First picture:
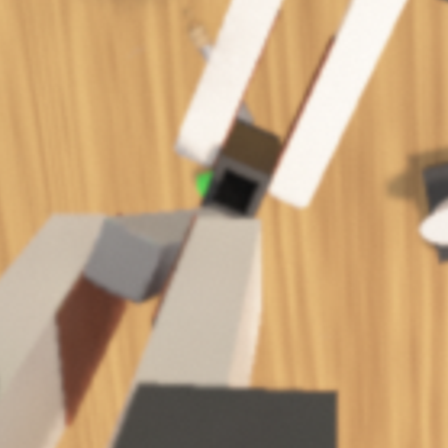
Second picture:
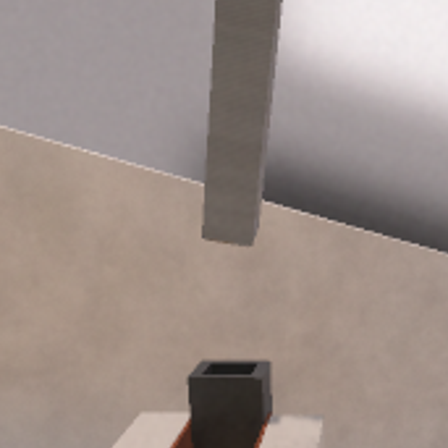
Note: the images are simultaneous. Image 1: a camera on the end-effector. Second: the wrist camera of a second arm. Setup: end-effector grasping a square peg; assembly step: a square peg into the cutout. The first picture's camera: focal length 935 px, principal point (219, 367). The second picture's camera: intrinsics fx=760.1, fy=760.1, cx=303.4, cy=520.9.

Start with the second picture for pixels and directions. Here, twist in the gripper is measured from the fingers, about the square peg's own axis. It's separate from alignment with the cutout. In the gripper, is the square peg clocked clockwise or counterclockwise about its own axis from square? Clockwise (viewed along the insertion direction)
Clockwise

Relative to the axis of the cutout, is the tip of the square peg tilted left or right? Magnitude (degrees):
Left, 7°

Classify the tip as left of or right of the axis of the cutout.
Right

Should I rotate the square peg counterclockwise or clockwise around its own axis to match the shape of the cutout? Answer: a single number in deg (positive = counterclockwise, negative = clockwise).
-1

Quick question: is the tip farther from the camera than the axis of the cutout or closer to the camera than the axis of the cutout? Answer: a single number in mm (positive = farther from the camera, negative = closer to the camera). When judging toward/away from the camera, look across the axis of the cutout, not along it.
2.6

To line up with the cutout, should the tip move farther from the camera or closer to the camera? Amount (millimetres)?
Closer, 2.6 mm

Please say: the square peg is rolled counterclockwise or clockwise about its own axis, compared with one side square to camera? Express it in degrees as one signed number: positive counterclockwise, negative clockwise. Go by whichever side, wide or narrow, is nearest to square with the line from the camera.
-7

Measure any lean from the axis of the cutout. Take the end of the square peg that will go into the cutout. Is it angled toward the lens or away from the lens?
Away from the lens
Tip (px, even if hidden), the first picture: (218, 234)
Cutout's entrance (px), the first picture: (235, 192)
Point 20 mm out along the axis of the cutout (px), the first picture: (227, 220)
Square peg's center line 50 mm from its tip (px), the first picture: (168, 248)
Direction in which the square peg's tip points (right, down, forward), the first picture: [0.16, -0.18, 0.97]
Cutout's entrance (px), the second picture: (230, 368)
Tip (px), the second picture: (230, 236)
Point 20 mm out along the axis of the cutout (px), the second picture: (225, 253)
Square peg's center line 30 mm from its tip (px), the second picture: (247, 35)
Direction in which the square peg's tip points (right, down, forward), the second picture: [-0.14, 0.76, 0.63]
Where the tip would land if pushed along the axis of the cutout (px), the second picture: (235, 365)
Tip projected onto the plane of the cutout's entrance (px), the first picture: (229, 201)
